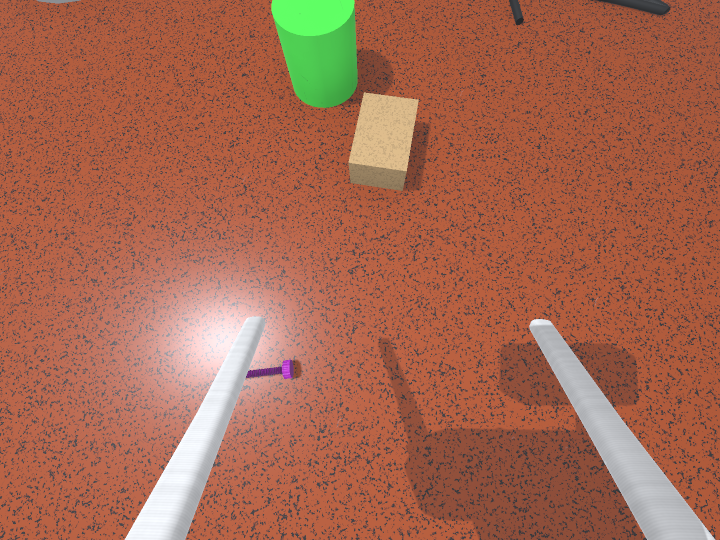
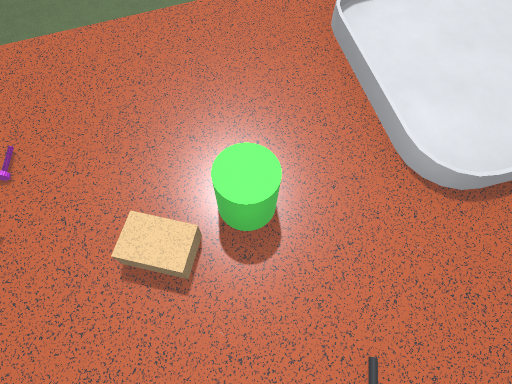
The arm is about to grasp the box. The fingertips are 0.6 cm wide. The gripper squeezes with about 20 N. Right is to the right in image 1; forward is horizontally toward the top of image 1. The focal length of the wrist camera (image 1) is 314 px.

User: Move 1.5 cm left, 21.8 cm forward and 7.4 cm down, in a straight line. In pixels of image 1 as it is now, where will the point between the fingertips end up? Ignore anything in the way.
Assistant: [361, 49]

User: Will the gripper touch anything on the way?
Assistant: Yes
